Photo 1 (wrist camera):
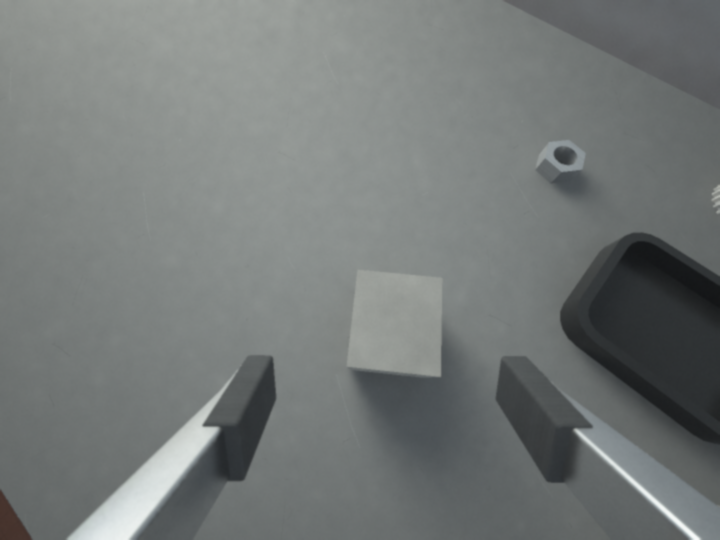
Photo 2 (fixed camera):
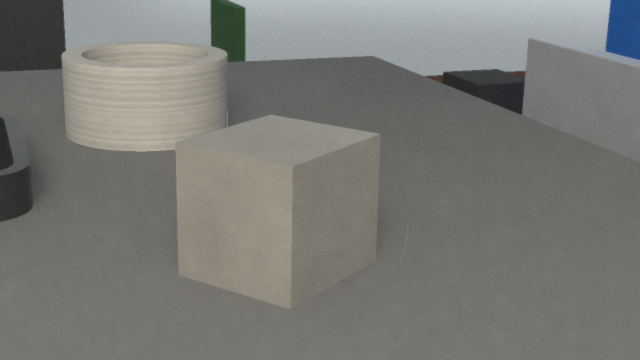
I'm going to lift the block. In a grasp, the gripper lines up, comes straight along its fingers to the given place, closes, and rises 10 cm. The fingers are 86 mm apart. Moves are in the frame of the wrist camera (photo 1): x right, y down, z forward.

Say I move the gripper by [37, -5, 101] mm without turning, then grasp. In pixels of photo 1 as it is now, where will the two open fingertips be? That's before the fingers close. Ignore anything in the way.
[365, 322] and [486, 322]

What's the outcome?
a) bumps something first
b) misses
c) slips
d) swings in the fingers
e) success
a
